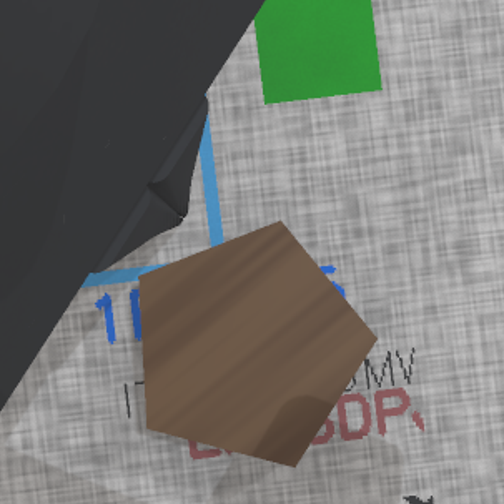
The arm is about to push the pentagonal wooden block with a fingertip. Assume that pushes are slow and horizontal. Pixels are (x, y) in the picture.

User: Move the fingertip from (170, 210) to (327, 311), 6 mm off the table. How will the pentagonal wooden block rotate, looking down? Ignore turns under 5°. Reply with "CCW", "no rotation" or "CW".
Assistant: CW
